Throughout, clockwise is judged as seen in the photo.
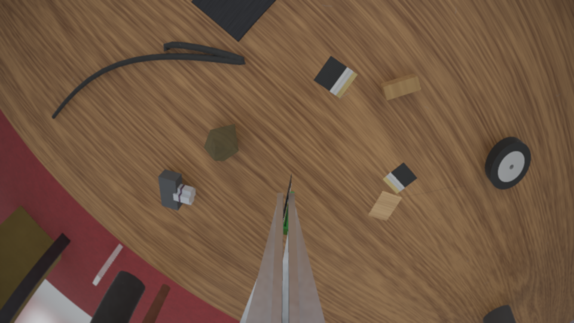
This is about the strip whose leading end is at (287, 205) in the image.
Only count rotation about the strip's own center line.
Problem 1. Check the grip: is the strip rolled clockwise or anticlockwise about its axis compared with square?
clockwise
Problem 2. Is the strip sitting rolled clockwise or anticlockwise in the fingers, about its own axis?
clockwise
